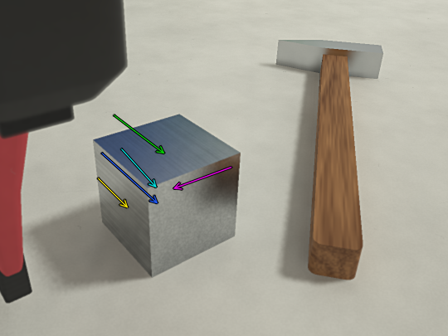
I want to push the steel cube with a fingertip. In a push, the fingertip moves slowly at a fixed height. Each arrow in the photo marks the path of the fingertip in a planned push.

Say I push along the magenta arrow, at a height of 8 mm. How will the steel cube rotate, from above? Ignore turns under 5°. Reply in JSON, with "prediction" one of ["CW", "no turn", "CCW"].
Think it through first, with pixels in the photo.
The push goes from (231, 167) to (174, 188).
In the photo, it goes mostly left.
The center of mass is at (166, 189). Projected to the push's height, it's at (167, 216).
The push's line passes above the center of mass.
Pushing left, above the center of mass, turns it counterclockwise.
Answer: {"prediction": "CCW"}
